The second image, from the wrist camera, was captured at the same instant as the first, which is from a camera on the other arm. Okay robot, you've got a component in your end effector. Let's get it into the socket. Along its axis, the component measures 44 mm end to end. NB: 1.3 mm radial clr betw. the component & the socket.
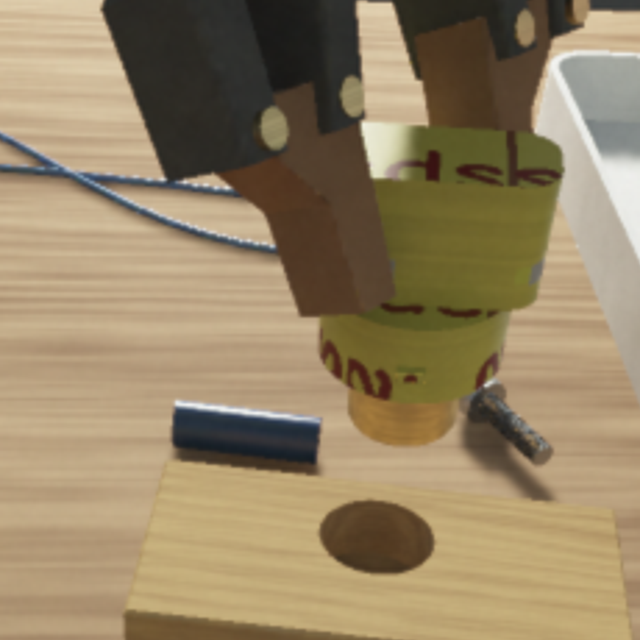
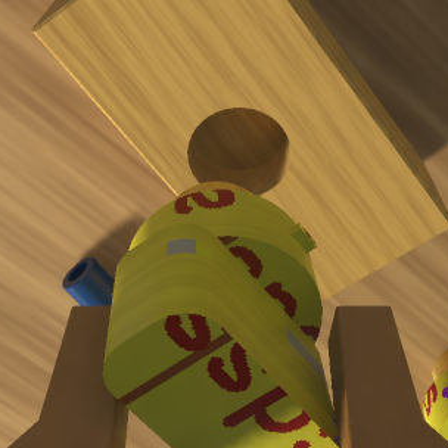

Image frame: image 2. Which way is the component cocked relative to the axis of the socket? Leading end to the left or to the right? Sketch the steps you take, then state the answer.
Leading end at (215, 224)
30 mm back along its center line: (223, 341)
If it were straight, that would be at (210, 341)
The difference has a component of 12.9 px to the right
At about 6.9 px/mm, that's 12.9 / 6.9 = 1.9 mm
Its rear end leans asin(1.9 / 30) = 4° that way, so its leading end points to the left
Final answer: Left
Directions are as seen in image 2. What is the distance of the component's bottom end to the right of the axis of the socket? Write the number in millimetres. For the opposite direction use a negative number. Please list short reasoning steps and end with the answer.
Leading end at (215, 224), socket at (239, 154)
Gap along the axis ≈ 23.3 mm
Pushed straight in, it lands at (217, 162)
Its miss has a component of 21.8 px to the left
Scale that way ≈ 4.72 px/mm
Offset = 21.8 / 4.72 = 4.6 mm
Final answer: -4.6
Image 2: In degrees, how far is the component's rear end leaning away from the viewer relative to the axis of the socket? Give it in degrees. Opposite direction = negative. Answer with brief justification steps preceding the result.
Leading end at (215, 224)
30 mm back along its center line: (223, 341)
If it were straight, that would be at (210, 341)
The difference has a component of 0.3 px away from the viewer
At about 5.42 px/mm, that's 0.3 / 5.42 = 0.1 mm
Its rear end leans asin(0.1 / 30) = 0° that way
Final answer: 0
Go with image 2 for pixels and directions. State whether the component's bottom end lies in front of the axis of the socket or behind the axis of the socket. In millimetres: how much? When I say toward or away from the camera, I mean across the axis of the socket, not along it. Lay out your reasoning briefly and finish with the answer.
Image 2: leading end at (215, 224), socket at (239, 154)
Image 1: leading end at (401, 414), socket at (377, 536)
Let g be the gap along the axis, d the offset away from image 2's camera, and s the offset to the right in image 2
s ≈ -4.6 mm
In image 2 it looks 12.7 mm out along the axis: 0.47 g + 0.88 d + 0.03 s = 12.7
In image 1 it looks 21.3 mm out along the axis: 0.78 g + 0.34 d - 0.52 s = 21.3
Solving: g = 23.3 mm, d = 2.1 mm
Final answer: Behind, 2.1 mm
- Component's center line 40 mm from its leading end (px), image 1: (429, 183)
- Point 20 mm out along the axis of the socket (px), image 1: (391, 445)
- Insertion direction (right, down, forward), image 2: [0.00, -0.39, 0.92]
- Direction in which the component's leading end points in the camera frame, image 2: [-0.06, -0.39, 0.92]
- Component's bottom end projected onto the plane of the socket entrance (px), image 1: (384, 520)
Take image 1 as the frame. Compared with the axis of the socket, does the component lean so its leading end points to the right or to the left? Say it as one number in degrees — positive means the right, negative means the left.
2
